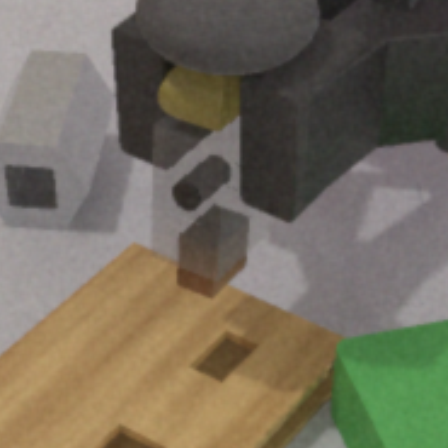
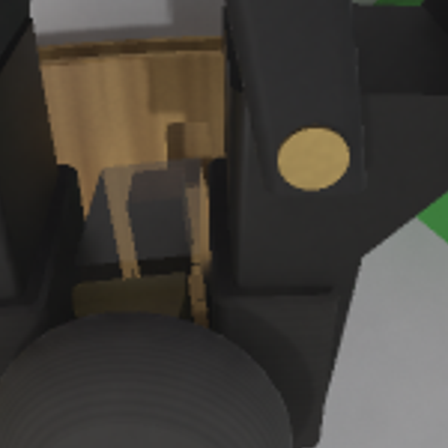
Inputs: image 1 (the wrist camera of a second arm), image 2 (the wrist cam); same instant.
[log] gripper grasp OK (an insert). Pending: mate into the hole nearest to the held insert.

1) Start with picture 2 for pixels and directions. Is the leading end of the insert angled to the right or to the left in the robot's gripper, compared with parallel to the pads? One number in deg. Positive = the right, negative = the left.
0.5

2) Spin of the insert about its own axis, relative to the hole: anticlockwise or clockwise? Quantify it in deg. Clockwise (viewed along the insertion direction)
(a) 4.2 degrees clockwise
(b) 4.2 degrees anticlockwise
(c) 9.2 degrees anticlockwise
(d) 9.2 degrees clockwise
b

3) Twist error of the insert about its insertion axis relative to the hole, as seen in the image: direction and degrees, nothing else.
counterclockwise 4.2°

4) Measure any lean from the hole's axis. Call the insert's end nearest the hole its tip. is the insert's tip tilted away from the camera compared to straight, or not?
yes

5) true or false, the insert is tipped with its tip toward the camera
false

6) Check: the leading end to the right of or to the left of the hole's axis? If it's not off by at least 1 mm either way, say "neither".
left

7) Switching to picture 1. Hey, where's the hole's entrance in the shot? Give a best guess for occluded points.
[224, 355]

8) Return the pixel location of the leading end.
[211, 276]

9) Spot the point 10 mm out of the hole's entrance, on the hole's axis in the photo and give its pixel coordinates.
[224, 312]

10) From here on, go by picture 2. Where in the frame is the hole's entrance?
[189, 155]

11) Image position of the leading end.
[164, 205]

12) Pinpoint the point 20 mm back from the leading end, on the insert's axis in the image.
[155, 284]

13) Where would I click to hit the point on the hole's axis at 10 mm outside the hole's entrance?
[188, 188]

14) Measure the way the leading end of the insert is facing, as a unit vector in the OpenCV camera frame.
[-0.04, -0.60, 0.80]

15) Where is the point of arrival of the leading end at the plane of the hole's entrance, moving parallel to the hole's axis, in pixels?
[168, 152]

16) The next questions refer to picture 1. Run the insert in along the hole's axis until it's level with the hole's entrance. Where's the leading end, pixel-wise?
[211, 346]

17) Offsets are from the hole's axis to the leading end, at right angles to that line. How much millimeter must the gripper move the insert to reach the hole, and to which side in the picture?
2.2 mm to the right

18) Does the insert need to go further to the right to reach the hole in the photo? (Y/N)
Y
